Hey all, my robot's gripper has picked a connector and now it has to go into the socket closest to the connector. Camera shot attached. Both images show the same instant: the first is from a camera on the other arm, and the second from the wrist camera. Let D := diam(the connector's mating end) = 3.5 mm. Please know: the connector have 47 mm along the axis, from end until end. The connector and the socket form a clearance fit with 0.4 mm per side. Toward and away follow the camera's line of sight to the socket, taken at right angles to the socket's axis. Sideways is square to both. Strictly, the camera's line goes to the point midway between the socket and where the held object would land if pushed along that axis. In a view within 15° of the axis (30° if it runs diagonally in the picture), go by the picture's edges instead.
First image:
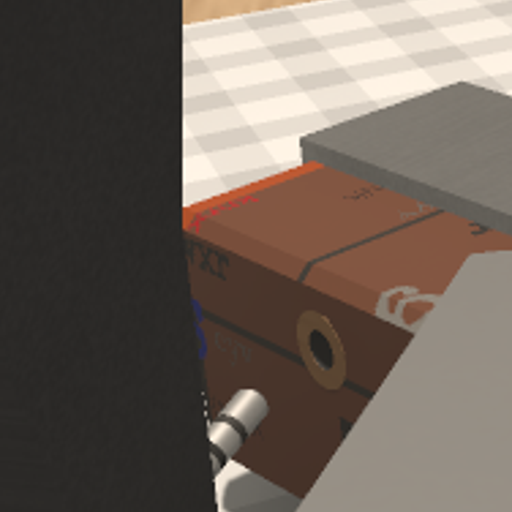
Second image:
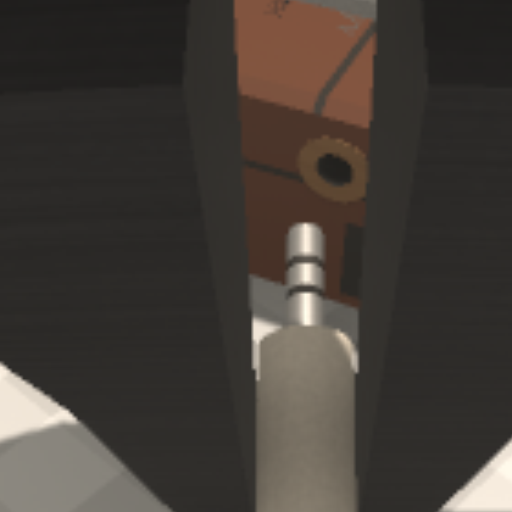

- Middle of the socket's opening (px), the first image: (321, 350)
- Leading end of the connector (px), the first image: (254, 399)
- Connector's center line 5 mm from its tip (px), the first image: (226, 434)
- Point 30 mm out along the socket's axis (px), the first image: (33, 474)
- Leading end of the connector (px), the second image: (305, 229)
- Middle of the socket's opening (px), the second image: (334, 170)
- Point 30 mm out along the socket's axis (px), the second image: (211, 363)
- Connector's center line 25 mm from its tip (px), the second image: (305, 453)
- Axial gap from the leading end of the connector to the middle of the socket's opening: 7.8 mm
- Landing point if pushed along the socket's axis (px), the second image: (333, 185)
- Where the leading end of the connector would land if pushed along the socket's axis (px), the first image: (323, 369)

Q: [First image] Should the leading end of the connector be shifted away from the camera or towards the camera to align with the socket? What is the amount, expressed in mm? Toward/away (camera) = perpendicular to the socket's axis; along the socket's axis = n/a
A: Towards, 1.0 mm

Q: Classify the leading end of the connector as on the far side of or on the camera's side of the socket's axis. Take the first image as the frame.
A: Far side

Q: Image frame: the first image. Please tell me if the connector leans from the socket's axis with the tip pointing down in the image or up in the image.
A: Up

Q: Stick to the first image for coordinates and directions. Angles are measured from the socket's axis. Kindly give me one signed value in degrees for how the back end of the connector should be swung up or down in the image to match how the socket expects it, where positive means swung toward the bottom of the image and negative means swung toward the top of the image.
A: -23°

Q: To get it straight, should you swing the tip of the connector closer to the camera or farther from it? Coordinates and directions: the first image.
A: closer

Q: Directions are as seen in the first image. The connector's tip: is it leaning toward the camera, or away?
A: away

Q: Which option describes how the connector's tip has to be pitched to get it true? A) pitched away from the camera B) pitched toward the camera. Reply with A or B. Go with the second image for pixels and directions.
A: A

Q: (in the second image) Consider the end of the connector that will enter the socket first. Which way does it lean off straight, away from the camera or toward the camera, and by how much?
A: Toward the camera, 5°
